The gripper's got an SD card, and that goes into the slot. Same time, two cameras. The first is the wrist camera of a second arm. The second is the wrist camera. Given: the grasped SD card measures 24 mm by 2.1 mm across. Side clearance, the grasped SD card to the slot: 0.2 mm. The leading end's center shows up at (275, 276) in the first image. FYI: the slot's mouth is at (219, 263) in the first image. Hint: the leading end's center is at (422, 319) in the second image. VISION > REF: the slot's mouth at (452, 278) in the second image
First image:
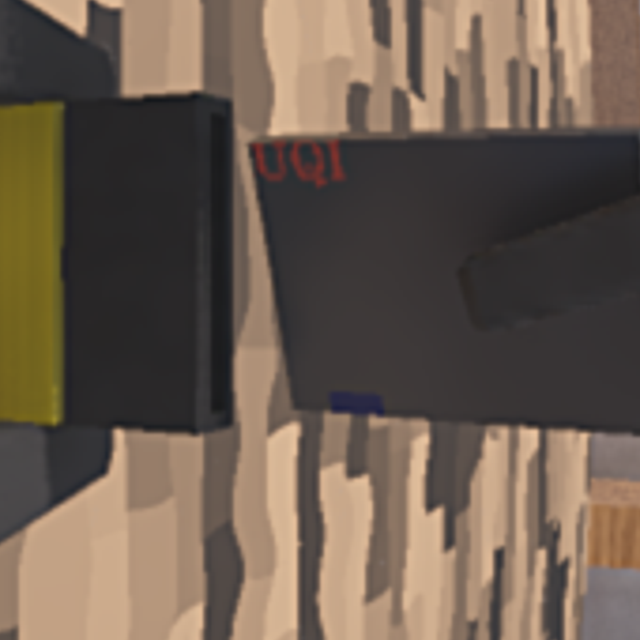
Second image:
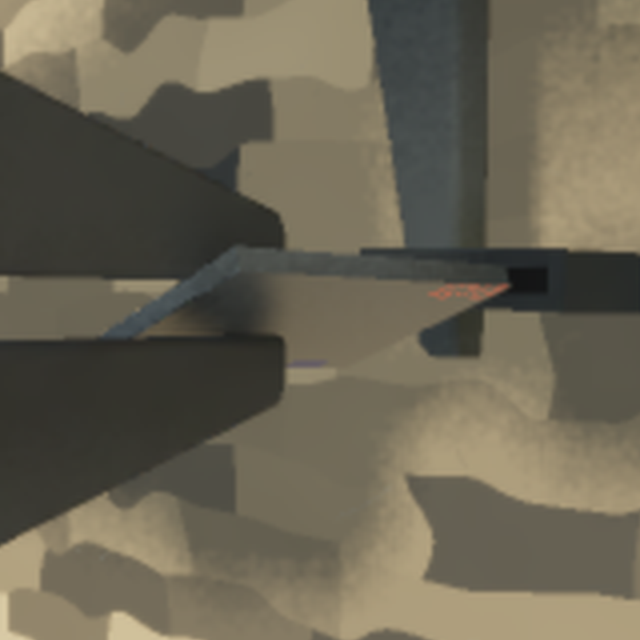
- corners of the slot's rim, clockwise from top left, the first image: (211, 113), (226, 116), (226, 410), (211, 413)
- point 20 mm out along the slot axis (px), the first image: (451, 263)
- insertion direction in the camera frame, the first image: [-0.83, 0.00, 0.56]
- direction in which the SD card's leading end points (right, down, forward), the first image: [-0.81, -0.02, 0.59]
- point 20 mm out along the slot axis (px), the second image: (302, 274)
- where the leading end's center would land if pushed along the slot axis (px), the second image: (443, 319)
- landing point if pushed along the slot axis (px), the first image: (242, 276)
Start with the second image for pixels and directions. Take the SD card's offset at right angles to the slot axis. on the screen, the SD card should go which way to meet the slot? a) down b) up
b
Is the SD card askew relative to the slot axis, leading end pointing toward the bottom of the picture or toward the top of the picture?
down
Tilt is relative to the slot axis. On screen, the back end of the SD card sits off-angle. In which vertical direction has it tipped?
Up
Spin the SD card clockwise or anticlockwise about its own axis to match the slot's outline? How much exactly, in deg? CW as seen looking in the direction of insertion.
21.7° clockwise
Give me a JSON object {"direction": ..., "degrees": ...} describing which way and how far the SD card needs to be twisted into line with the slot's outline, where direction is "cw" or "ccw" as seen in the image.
{"direction": "cw", "degrees": 21.7}
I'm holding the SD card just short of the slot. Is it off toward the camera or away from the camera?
It's off away from the camera.
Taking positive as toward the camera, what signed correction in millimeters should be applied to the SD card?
+1.2 mm
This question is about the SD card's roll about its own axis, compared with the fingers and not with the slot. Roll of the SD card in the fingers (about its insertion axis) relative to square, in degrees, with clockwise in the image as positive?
-20.0°
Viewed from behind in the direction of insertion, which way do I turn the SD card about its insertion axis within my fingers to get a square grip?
Clockwise
